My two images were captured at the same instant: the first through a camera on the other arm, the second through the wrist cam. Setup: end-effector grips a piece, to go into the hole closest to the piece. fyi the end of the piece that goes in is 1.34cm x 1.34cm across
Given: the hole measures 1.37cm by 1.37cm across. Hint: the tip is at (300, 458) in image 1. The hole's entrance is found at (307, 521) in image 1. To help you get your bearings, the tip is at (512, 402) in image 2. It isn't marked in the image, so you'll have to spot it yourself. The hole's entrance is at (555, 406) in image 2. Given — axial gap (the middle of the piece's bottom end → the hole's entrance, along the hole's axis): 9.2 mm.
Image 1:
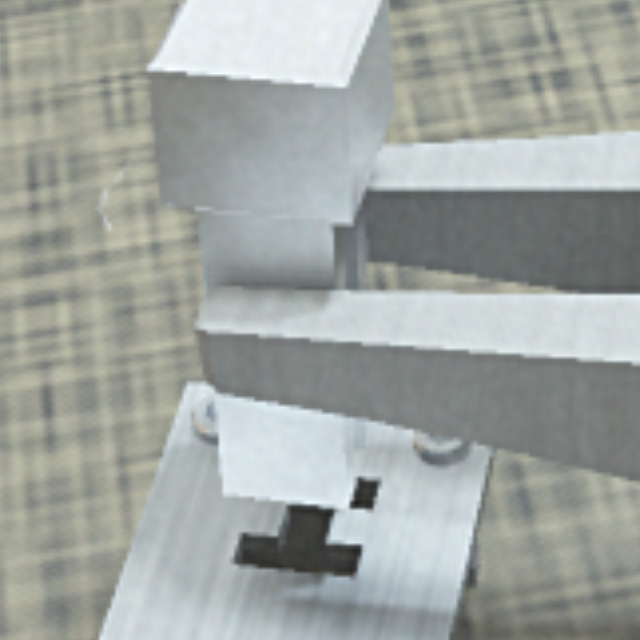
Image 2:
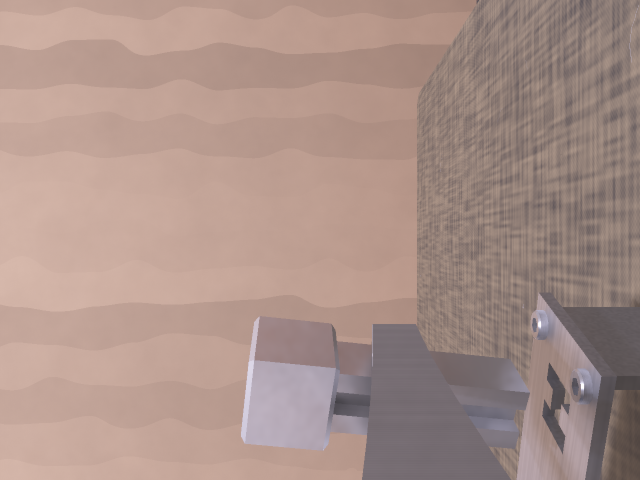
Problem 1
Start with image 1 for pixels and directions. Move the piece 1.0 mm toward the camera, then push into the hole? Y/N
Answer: No. Tilt the piece's back end 4.1 degrees left and 6.4 degrees toward the camera, pivoting on its tip. Then make that move, and slide it straight in.
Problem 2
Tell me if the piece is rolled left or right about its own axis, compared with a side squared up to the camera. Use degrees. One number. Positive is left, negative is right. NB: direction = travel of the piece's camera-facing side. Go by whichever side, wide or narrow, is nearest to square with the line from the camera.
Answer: 16.1
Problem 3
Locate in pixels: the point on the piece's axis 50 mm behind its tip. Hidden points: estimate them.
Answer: (273, 68)
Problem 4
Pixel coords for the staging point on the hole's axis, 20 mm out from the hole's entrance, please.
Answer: (286, 398)
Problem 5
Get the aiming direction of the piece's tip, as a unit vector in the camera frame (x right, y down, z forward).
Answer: [0.03, 0.81, 0.59]
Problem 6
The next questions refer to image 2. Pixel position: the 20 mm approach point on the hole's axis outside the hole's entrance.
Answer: (461, 406)
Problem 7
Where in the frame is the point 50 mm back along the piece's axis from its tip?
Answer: (277, 379)
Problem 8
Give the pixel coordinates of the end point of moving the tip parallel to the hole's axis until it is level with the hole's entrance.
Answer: (556, 402)
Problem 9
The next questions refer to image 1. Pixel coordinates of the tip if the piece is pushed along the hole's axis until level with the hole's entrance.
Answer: (309, 514)
